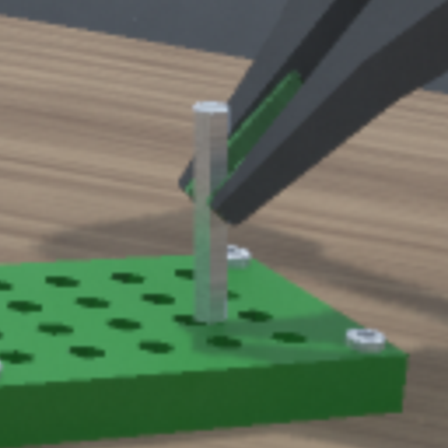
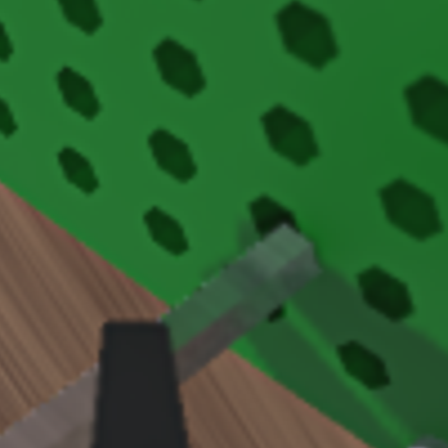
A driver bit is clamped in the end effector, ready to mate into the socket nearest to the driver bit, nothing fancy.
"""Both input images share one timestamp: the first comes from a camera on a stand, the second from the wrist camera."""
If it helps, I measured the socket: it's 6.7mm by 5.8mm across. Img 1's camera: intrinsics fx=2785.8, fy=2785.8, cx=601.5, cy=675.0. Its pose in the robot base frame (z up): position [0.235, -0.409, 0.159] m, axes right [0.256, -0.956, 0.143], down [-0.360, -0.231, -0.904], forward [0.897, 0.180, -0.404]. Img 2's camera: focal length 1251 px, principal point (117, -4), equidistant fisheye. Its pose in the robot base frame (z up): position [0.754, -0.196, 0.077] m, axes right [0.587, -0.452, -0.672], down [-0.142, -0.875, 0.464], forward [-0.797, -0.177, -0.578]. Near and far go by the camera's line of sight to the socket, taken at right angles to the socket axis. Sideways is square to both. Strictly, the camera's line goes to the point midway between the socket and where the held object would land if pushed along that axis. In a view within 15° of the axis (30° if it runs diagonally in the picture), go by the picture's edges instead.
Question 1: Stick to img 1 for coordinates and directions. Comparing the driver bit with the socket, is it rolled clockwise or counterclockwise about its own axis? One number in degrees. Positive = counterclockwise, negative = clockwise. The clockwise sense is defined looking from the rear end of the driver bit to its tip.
0
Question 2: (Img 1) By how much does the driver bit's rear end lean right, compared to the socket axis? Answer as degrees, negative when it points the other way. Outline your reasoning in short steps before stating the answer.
Tip at (210, 319)
30 mm back along its center line: (211, 148)
If it were straight, that would be at (225, 148)
The difference has a component of 14.5 px left
At about 6.05 px/mm, that's 14.5 / 6.05 = 2.4 mm
Its rear end leans asin(2.4 / 30) = 5° that way, so its tip points right
Final answer: -5
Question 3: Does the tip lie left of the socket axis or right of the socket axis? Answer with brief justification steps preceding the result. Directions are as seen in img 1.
Tip at (210, 319), socket at (190, 320)
Gap along the axis ≈ 0.4 mm
Pushed straight in, it lands at (210, 321)
Its miss has a component of 19.4 px right
Scale that way ≈ 5.89 px/mm
Offset = 19.4 / 5.89 = 3.3 mm
Final answer: right
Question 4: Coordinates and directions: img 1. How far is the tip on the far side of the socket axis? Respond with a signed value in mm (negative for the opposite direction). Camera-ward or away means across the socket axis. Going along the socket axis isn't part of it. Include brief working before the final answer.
Img 1: tip at (210, 319), socket at (190, 320)
Img 2: tip at (296, 251), socket at (274, 222)
Let g be the gap along the axis, d the offset away from img 1's camera, and s the offset to the right in img 1
s ≈ 3.3 mm
In img 1 it looks 0.4 mm out along the axis: 0.95 g + 0.3 d = 0.4
In img 2 it looks 0.4 mm out along the axis: 0.83 g - 0.56 d + 0.07 s = 0.4
Solving: g = 0.4 mm, d = 0.2 mm
Final answer: 0.2
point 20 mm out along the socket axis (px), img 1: (200, 206)
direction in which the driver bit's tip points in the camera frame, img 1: [-0.07, 0.90, 0.43]
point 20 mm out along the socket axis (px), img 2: (132, 354)
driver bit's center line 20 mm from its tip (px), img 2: (142, 371)
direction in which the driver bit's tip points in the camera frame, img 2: [0.73, -0.41, 0.55]
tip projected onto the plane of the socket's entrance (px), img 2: (298, 248)
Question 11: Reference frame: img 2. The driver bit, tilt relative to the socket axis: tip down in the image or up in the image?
down
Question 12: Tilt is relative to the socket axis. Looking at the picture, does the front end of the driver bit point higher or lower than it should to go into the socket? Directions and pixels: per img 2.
lower
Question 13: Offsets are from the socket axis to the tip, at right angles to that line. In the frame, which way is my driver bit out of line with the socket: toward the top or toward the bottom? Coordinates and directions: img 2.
bottom
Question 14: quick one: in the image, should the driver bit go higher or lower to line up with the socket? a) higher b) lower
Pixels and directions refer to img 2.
a
